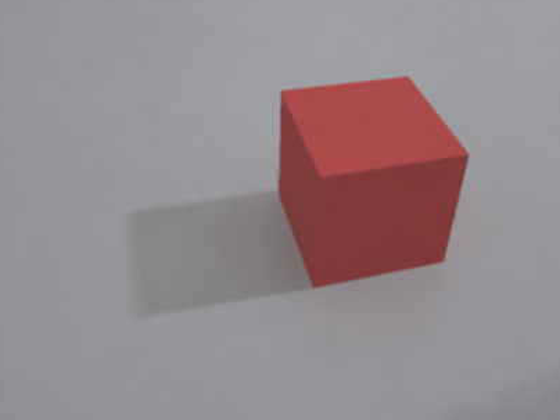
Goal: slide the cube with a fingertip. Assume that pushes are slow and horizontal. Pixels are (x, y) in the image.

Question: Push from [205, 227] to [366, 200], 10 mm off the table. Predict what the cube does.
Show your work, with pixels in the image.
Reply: In the image, it goes mostly right.
The center of mass is at [363, 177]. Projected to the push's height, it's at [360, 201].
The push's line passes through the center of mass.
Pushing right, through the center of mass, slides it with almost no turn.
Answer: It slides along with almost no turn.
